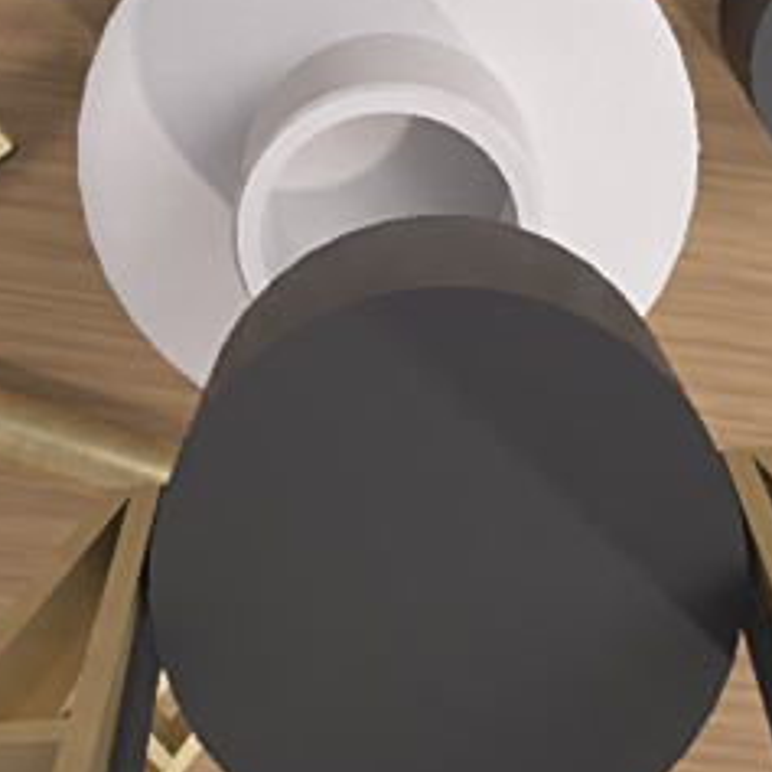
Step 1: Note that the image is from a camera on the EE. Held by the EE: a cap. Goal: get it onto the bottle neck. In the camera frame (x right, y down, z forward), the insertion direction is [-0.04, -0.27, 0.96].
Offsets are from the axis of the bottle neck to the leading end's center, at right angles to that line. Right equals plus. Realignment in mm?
-3.5 mm
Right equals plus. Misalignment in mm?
3.5 mm
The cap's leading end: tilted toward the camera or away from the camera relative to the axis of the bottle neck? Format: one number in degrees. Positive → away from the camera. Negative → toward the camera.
+11
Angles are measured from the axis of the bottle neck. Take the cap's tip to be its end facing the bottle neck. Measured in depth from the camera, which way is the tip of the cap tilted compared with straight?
Away from the camera
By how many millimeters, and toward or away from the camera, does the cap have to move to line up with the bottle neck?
0.7 mm away from the camera.
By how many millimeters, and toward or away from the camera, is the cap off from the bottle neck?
0.7 mm toward the camera.
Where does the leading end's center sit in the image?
(440, 456)
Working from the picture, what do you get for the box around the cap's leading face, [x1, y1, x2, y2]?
[195, 213, 684, 693]
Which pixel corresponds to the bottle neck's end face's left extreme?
(237, 242)
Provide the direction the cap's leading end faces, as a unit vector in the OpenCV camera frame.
[-0.03, -0.09, 1.00]
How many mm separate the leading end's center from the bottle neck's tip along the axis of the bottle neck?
47.4 mm
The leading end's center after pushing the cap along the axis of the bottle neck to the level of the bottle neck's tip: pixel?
(427, 227)
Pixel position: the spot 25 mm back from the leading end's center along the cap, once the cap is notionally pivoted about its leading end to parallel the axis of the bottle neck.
(451, 644)
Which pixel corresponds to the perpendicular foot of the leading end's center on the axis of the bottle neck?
(391, 467)
